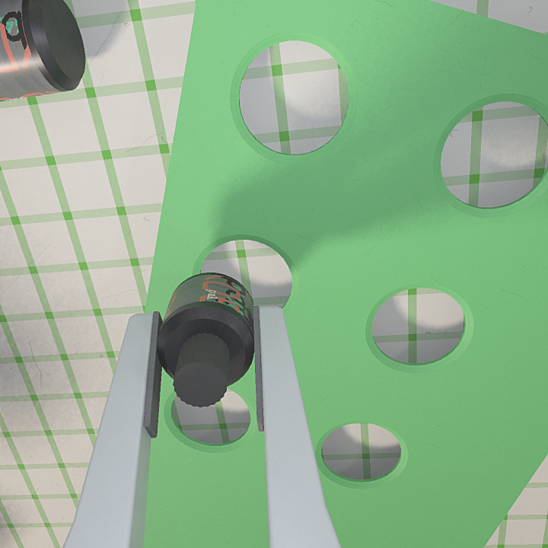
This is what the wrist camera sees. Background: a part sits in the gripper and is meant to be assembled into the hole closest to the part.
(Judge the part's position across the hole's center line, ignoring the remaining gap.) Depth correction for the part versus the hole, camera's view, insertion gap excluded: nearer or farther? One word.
nearer
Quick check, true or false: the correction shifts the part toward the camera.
True
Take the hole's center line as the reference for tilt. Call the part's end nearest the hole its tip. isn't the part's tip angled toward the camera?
no
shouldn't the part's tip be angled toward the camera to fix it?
yes
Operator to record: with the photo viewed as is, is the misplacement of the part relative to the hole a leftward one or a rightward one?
Leftward
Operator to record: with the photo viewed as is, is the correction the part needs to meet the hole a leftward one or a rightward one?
Rightward
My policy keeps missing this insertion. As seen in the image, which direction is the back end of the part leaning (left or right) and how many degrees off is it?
Right, 5 degrees
